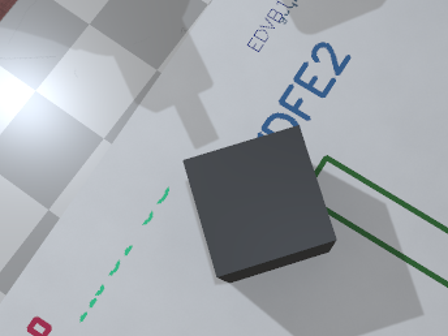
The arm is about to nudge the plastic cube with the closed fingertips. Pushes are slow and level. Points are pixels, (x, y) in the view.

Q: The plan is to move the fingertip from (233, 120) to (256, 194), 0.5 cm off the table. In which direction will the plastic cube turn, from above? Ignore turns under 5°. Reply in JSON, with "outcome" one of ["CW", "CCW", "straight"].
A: {"outcome": "straight"}
